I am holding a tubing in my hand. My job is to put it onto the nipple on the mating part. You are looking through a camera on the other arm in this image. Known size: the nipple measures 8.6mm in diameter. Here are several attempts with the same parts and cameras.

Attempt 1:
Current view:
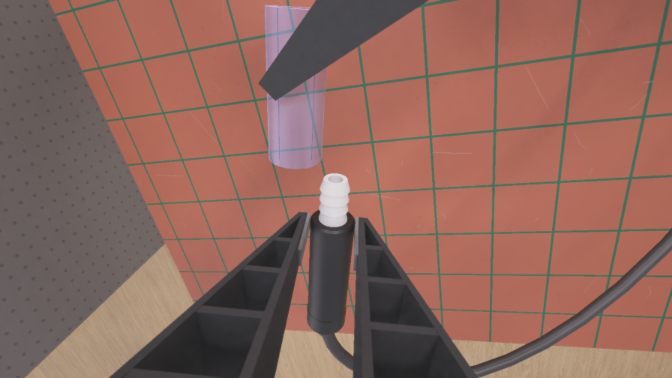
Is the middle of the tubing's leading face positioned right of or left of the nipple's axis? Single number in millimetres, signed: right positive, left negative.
-11.3
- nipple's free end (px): (335, 179)

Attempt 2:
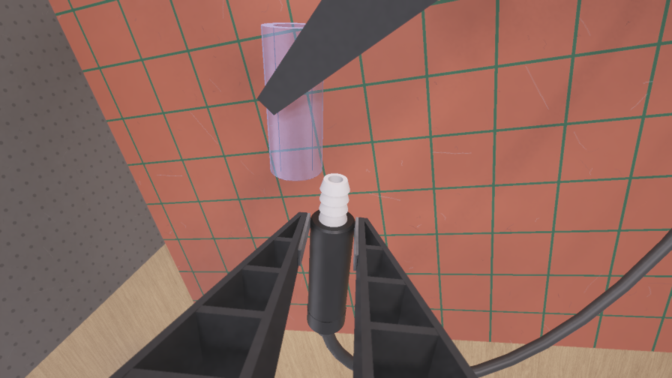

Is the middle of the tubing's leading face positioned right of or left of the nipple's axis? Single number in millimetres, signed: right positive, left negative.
-11.0
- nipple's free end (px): (335, 179)

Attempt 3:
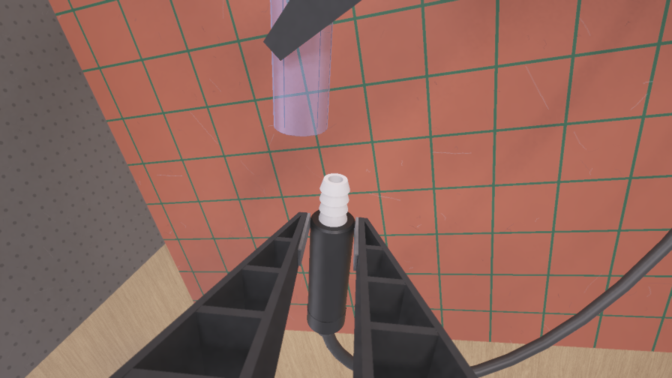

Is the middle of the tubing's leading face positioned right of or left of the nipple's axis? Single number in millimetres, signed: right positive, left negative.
-10.1
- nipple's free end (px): (335, 179)

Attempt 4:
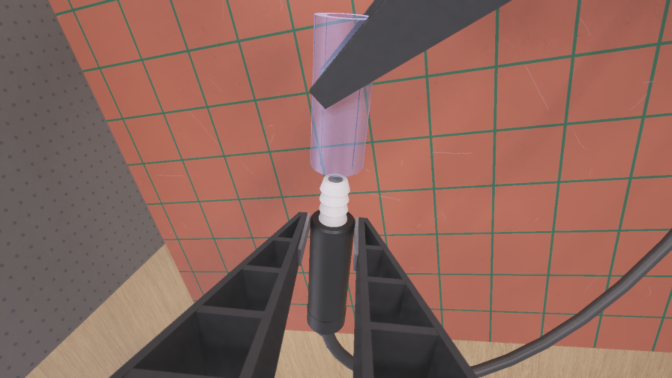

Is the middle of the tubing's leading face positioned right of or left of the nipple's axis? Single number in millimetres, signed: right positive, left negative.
0.0
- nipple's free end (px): (335, 179)

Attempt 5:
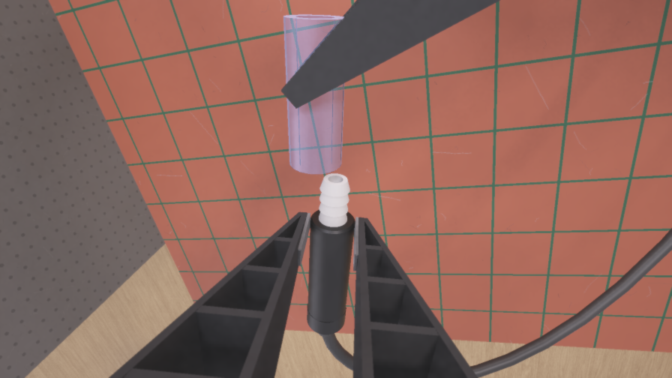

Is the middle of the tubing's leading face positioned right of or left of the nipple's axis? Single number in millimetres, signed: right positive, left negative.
-5.8
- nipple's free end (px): (335, 179)

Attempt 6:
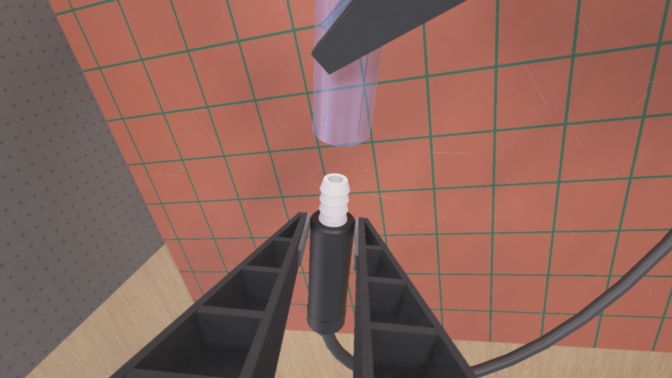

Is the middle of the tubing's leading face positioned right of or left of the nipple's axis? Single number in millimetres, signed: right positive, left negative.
0.6
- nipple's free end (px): (335, 179)

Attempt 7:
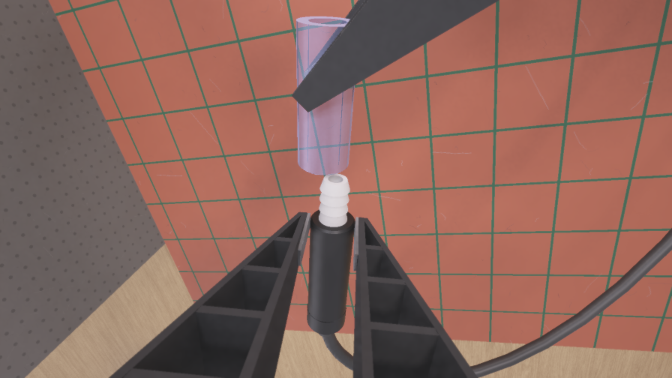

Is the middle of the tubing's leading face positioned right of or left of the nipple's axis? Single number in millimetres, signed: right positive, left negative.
-3.8
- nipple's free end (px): (335, 179)

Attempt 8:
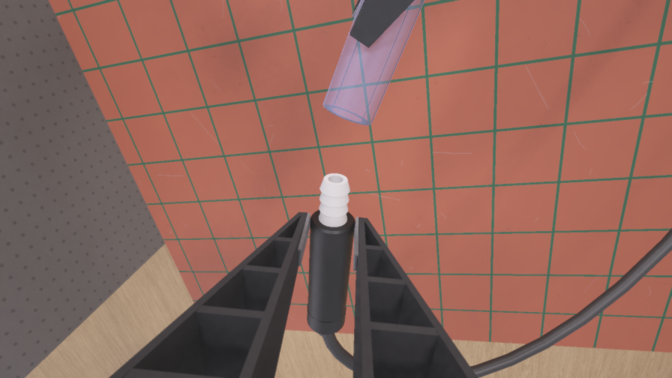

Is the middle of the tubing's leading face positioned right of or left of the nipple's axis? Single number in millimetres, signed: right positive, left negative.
1.9
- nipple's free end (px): (335, 179)
